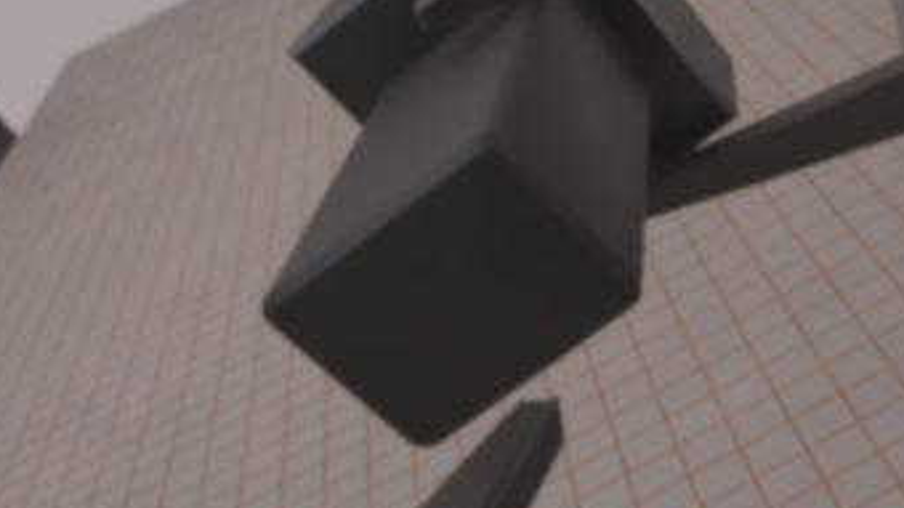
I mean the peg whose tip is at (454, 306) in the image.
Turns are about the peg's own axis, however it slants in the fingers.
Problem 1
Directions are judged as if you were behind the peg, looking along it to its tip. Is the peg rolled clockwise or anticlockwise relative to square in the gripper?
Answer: clockwise

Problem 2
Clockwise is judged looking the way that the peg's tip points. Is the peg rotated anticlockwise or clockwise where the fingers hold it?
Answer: clockwise

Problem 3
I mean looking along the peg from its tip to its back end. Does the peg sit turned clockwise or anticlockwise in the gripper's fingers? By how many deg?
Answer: 20° anticlockwise

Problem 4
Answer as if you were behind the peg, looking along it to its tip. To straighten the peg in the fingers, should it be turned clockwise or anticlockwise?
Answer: anticlockwise

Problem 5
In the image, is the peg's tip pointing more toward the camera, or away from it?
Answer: toward
